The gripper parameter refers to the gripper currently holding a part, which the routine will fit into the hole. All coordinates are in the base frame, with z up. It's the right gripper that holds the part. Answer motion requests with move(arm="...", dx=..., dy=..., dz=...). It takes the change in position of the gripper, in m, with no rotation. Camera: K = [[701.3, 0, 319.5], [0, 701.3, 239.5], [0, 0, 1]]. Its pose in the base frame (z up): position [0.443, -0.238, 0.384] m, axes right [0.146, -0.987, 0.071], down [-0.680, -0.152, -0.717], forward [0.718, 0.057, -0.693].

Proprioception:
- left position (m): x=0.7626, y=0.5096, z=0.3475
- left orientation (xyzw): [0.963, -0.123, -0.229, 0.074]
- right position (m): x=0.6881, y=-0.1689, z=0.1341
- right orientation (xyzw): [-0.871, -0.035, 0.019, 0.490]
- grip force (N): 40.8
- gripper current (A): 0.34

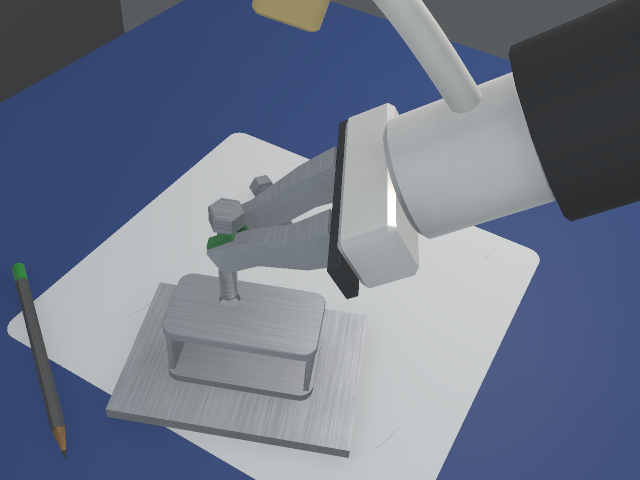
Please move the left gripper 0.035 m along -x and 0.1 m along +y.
move(arm="left", dx=-0.0350, dy=0.1000, dz=0.0000)
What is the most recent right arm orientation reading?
[-0.871, -0.035, 0.019, 0.490]
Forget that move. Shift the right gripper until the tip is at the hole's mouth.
move(arm="right", dx=0.0009, dy=-0.0002, dz=-0.0046)
